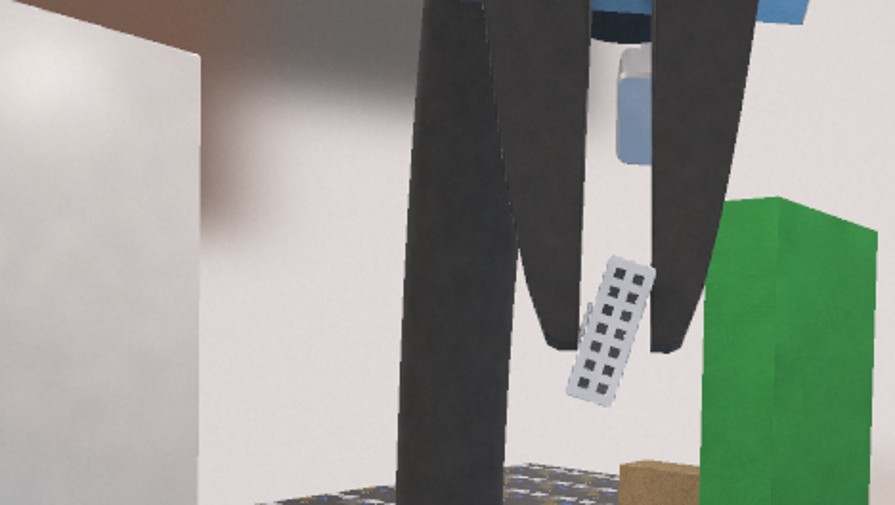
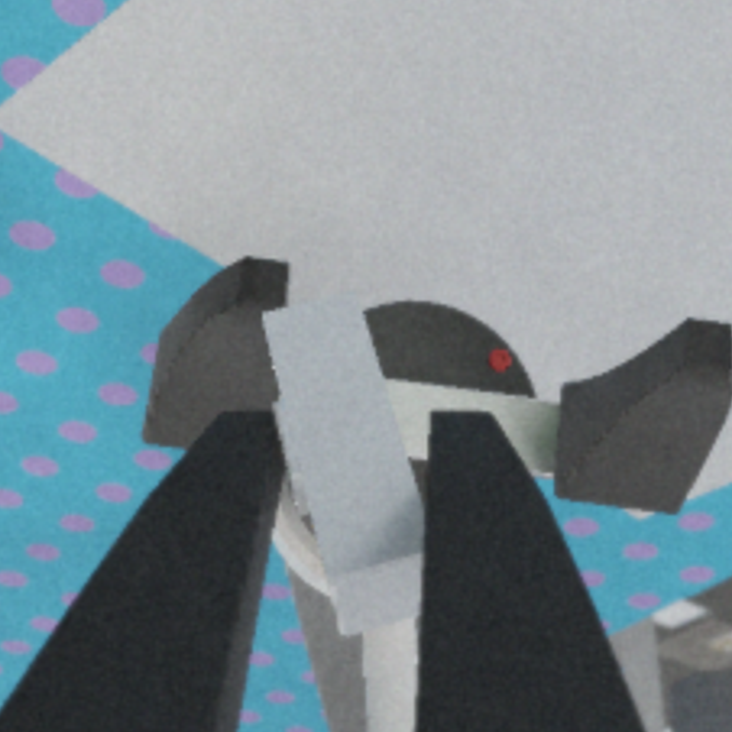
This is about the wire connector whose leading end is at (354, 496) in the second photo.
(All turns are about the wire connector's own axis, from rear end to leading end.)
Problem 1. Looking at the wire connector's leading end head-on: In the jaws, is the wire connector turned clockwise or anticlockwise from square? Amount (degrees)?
16.9° clockwise
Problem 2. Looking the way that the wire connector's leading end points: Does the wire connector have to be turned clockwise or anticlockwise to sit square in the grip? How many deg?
16.9° clockwise
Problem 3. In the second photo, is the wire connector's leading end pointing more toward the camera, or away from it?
Away
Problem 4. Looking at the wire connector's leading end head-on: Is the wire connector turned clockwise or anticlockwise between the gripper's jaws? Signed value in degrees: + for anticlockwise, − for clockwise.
-16.9
